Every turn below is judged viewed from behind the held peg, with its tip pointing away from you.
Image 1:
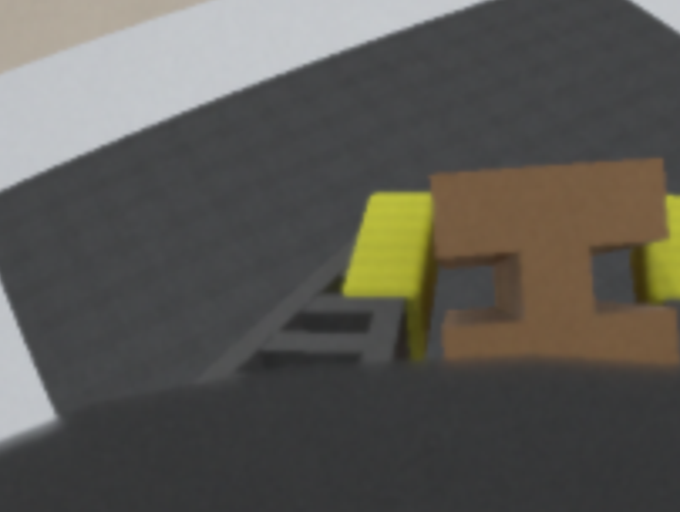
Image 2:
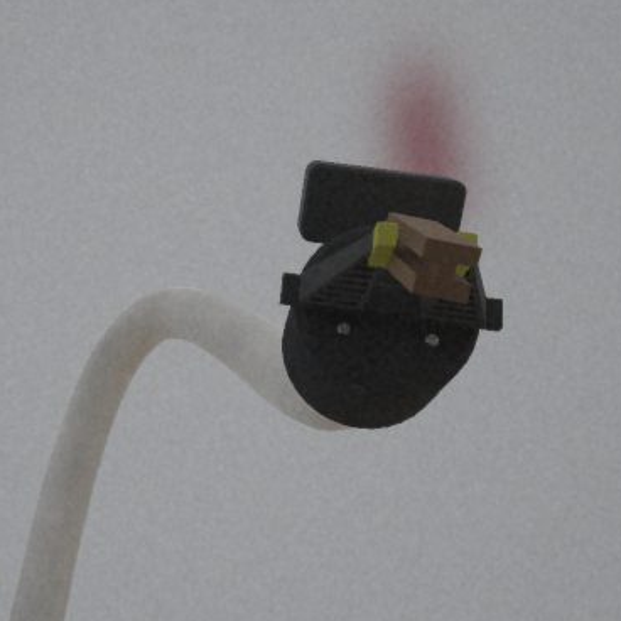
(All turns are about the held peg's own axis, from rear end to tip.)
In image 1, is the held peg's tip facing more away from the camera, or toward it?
Away
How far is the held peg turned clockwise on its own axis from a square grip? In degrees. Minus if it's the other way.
-5
